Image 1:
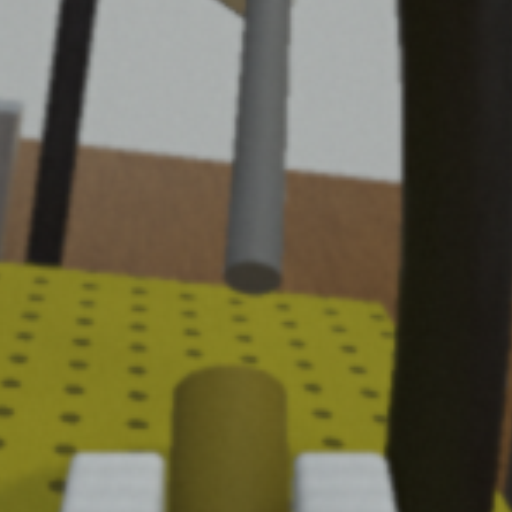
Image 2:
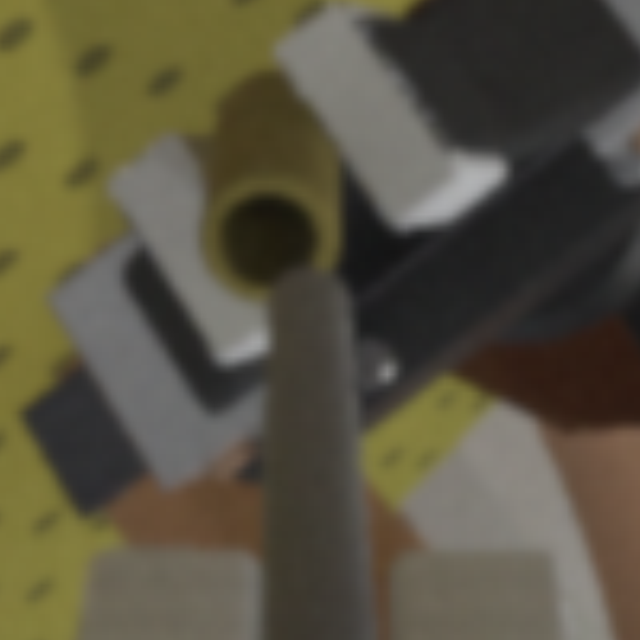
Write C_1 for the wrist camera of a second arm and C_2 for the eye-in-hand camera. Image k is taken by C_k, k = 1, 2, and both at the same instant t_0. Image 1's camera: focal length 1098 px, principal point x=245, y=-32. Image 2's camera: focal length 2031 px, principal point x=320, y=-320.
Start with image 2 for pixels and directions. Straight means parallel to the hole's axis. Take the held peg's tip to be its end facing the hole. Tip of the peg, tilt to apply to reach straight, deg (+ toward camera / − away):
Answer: 3°
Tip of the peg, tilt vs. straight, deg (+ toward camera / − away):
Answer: -3°
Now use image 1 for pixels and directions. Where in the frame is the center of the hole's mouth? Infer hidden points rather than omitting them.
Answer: x=229, y=390
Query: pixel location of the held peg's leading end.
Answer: x=252, y=278
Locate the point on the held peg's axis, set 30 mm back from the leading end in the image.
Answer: x=264, y=59
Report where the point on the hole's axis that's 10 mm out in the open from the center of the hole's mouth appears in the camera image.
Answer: x=230, y=293
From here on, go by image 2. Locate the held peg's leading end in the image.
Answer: x=307, y=307
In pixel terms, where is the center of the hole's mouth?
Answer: x=268, y=240
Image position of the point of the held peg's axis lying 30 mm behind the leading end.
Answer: x=314, y=526
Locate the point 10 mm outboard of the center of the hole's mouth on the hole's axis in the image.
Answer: x=263, y=300
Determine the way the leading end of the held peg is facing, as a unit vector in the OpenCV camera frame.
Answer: [-0.02, -0.08, 1.00]
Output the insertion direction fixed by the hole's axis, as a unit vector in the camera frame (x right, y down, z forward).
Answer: [0.01, -0.14, 0.99]
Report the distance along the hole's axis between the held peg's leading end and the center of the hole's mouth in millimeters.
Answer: 10.3 mm
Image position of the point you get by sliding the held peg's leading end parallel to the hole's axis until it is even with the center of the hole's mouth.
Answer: x=309, y=244
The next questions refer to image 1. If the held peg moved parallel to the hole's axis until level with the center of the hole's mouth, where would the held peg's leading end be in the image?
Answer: x=253, y=379
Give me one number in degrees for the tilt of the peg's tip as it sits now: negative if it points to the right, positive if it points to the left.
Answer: +3°
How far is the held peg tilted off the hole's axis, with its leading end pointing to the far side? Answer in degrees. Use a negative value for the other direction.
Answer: -2
